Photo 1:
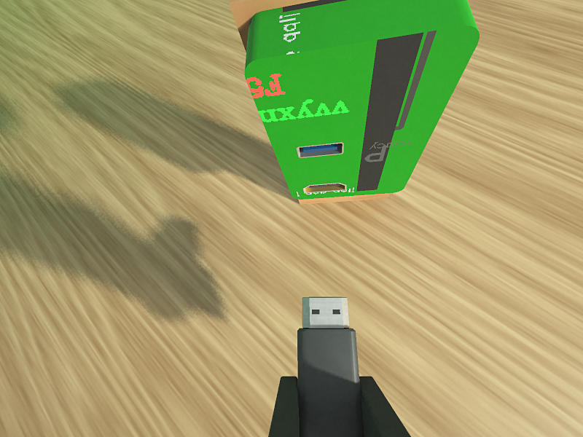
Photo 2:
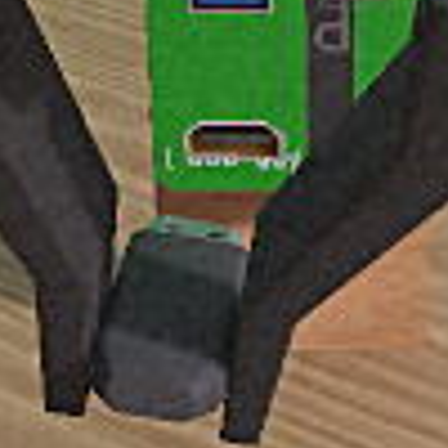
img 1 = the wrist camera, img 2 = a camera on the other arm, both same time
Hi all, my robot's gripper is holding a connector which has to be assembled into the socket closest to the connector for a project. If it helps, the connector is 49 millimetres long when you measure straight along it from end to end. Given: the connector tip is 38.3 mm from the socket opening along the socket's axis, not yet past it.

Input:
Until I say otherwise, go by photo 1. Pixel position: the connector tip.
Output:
(324, 297)
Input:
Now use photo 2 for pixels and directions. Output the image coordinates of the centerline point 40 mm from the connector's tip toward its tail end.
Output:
(160, 364)
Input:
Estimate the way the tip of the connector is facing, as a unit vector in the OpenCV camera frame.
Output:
[0.05, -0.44, 0.90]
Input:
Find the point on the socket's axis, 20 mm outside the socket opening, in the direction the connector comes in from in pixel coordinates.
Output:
(221, 188)
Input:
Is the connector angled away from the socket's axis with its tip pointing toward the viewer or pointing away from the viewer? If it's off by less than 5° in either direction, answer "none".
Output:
none
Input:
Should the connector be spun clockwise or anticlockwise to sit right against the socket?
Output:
anticlockwise
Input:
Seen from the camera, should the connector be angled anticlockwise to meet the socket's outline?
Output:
Yes
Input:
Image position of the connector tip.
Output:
(196, 234)
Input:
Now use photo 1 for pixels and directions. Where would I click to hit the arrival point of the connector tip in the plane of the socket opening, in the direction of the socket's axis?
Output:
(319, 187)
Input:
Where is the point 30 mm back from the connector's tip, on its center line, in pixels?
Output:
(329, 411)
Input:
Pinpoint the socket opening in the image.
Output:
(324, 187)
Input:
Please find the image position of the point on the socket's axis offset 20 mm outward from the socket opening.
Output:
(327, 240)
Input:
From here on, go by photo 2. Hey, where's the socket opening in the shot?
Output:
(234, 140)
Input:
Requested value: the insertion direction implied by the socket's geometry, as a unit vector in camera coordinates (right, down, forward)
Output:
[0.05, -0.43, 0.90]
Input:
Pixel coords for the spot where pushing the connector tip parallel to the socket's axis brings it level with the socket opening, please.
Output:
(223, 137)
